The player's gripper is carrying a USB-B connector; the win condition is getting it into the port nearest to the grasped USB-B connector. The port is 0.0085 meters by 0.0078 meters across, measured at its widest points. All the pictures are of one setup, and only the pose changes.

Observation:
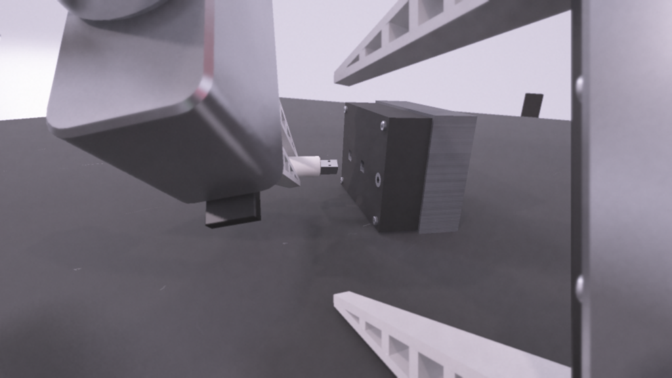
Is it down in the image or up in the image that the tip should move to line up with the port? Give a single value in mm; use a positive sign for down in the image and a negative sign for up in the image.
0.2

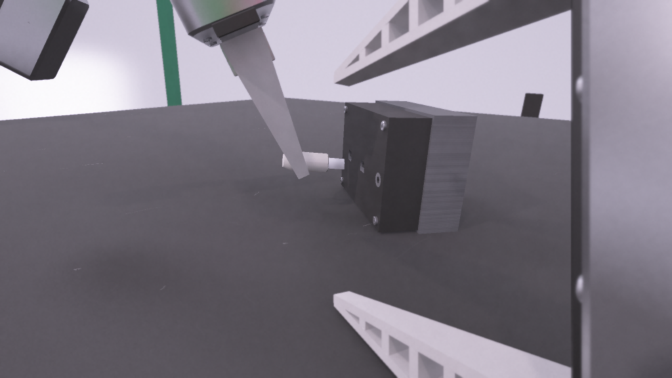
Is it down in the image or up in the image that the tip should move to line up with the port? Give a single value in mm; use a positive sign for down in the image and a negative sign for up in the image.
1.5

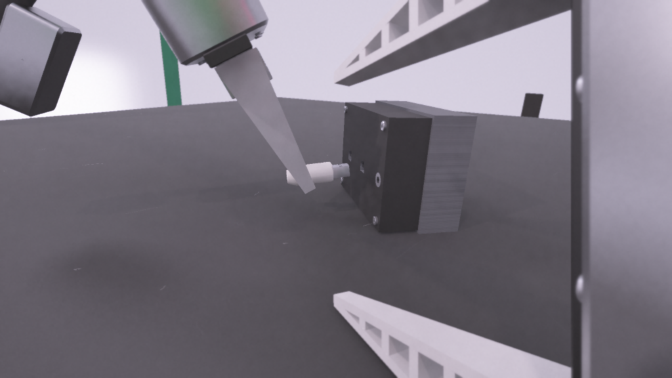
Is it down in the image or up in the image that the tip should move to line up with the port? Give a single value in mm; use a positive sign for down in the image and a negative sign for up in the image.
-2.1
